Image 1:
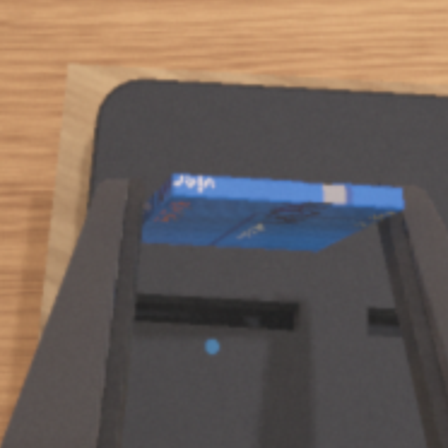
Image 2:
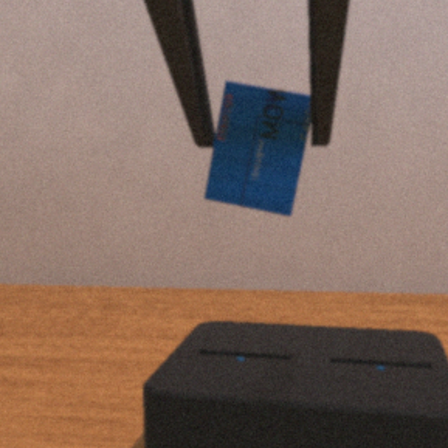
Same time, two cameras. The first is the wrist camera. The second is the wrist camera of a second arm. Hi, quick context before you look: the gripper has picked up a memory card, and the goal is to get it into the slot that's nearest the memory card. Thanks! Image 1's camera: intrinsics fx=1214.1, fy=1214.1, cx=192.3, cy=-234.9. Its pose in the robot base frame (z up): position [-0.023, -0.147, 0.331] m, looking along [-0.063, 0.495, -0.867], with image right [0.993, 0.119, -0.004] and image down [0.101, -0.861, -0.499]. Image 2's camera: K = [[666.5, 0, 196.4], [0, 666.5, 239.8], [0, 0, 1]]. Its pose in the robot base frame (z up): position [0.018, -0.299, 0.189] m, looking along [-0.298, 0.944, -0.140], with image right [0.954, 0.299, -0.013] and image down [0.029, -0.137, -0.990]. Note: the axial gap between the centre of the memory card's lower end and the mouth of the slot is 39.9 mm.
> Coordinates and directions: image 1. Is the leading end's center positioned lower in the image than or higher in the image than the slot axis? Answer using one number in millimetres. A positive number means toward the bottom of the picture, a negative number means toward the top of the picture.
-4
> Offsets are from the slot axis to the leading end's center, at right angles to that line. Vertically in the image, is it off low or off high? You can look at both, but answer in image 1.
High
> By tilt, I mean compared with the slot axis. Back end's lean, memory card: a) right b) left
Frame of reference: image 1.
a
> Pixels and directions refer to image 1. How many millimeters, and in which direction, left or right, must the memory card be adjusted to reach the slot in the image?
1 mm, left
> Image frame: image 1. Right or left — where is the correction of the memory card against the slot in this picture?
Left
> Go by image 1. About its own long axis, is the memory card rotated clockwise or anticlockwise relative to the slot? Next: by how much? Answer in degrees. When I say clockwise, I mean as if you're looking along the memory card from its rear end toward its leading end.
2.1 degrees anticlockwise
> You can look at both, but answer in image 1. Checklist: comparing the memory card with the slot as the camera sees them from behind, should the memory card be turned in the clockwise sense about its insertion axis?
Yes
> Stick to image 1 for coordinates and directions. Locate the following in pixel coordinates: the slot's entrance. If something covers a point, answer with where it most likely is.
(213, 311)
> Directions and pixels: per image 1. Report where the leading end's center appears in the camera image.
(222, 237)
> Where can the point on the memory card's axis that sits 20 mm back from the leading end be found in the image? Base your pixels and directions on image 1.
(261, 211)
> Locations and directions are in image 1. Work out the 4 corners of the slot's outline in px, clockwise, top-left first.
(129, 292), (300, 302), (299, 331), (126, 320)
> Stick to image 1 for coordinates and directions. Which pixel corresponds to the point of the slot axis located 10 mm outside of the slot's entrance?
(214, 304)
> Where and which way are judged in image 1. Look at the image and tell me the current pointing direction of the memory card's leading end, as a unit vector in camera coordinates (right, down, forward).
[-0.19, 0.48, 0.86]
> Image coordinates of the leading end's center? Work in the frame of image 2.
(247, 207)
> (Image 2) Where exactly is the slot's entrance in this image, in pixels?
(243, 354)
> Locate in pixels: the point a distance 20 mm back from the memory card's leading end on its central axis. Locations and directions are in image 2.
(261, 134)
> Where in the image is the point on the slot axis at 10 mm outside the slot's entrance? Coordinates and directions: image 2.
(243, 318)
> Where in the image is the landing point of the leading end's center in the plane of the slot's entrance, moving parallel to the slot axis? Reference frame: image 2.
(247, 349)
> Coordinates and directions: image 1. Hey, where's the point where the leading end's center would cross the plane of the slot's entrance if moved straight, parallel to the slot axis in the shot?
(217, 280)
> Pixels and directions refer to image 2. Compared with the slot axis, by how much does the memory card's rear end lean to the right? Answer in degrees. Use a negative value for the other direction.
11.1
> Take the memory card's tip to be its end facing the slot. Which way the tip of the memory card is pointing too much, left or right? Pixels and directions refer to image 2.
It points too much to the left.
